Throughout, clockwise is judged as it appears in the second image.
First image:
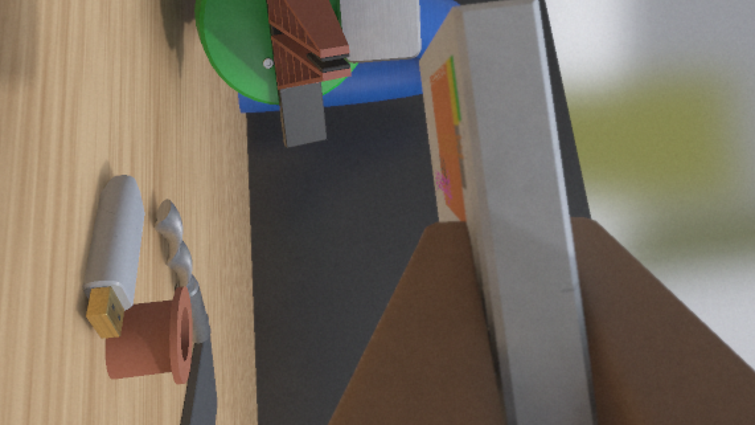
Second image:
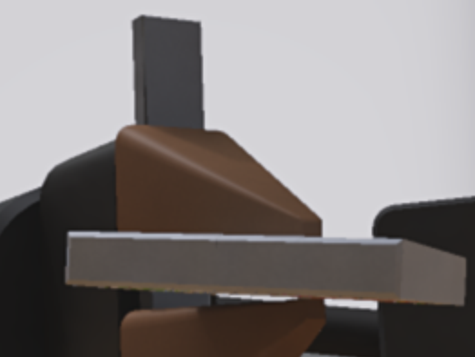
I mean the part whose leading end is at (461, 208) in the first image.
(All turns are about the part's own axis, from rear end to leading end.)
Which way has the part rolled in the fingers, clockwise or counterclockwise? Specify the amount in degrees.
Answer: clockwise, 5.0 deg
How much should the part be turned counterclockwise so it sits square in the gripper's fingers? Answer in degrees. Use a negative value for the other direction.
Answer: 5.0
